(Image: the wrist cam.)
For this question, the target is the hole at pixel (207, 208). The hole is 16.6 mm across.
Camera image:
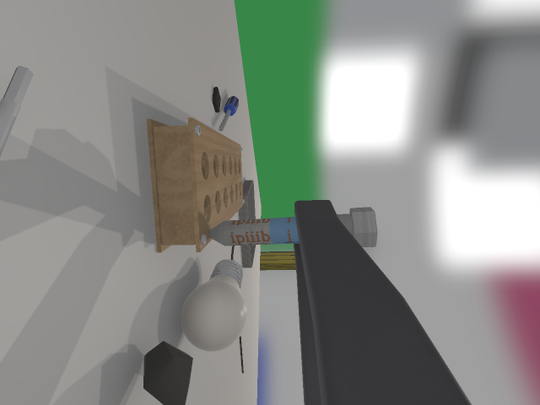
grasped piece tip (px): [211, 233]
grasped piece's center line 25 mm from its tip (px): [249, 232]
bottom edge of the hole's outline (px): [207, 222]
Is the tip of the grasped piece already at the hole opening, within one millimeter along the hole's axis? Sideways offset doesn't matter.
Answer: yes
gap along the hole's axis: 0.6 mm
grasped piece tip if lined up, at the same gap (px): [208, 208]
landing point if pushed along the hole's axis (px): [210, 233]
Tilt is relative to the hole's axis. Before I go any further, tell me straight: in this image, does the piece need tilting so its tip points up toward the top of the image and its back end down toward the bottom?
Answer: Yes
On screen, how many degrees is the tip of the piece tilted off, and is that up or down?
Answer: 2°, down
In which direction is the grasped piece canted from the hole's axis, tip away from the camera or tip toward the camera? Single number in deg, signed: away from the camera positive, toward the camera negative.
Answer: 10
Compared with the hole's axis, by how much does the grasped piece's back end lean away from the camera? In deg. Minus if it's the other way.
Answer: -10
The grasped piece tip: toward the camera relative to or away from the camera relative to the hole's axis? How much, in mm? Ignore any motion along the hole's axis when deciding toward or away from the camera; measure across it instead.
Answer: Unclear from this view: somewhere between 2.0 mm away and 12.0 mm away. A closer look or another angle would help.
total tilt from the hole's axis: 10 degrees
